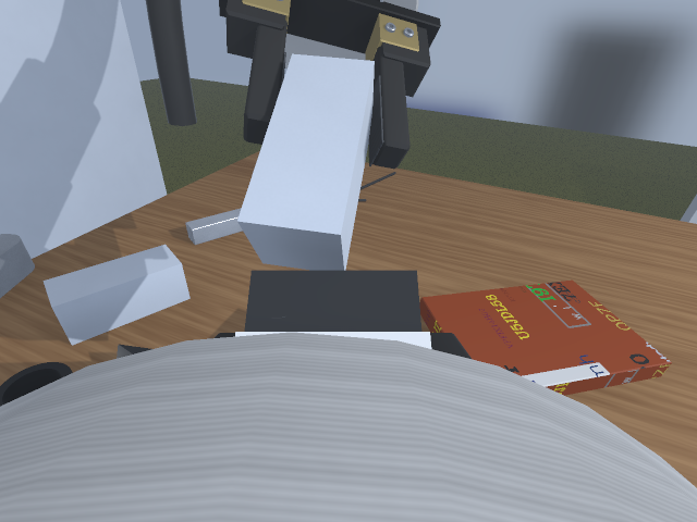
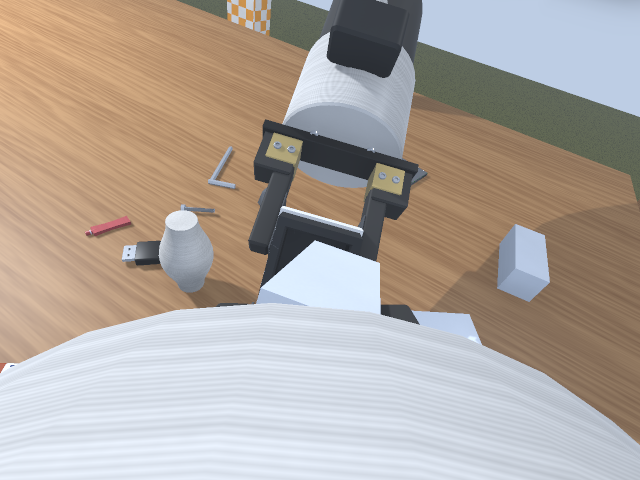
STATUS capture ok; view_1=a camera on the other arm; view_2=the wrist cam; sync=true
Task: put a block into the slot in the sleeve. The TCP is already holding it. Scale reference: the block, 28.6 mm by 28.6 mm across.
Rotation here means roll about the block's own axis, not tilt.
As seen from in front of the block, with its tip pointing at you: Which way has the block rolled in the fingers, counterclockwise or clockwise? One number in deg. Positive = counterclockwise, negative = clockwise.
+18
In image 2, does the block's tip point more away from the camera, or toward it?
away
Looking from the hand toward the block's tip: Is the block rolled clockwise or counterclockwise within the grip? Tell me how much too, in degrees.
clockwise, 18 deg
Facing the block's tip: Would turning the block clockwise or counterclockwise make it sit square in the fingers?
clockwise
